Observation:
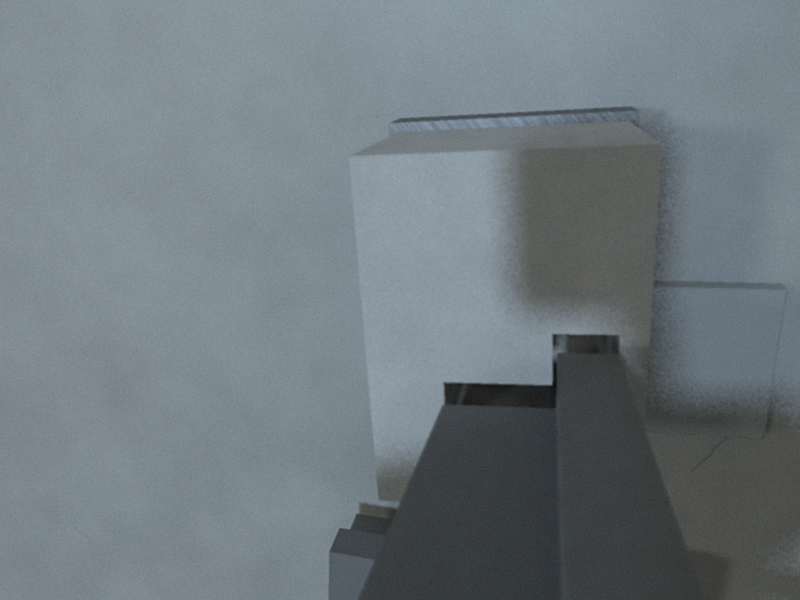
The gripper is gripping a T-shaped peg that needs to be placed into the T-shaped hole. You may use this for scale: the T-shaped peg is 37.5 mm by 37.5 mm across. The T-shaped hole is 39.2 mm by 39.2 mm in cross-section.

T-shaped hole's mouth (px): (528, 411)
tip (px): (527, 434)
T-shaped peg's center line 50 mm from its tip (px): (517, 563)
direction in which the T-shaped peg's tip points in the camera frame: [0.21, -0.20, 0.96]
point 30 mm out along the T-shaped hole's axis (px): (525, 486)
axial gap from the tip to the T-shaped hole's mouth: 9.1 mm
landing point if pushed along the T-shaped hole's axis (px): (528, 414)
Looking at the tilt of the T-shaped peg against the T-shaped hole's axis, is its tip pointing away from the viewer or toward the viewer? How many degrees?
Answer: away, 8 degrees
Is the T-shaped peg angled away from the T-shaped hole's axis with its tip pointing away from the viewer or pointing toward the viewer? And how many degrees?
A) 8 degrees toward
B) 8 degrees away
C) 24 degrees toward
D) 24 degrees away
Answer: B
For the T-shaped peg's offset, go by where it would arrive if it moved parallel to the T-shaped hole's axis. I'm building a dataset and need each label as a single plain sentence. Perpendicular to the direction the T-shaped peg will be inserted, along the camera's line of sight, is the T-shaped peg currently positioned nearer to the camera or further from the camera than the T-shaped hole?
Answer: It is positioned further from the camera.
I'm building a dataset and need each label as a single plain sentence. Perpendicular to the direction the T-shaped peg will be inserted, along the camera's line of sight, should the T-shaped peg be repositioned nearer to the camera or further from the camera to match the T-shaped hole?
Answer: It should be repositioned nearer to the camera.
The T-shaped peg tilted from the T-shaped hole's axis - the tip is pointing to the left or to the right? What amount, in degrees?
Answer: right, 1 degree
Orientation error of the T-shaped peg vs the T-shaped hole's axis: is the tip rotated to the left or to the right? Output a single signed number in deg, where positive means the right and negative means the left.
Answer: +1
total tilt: 8 degrees
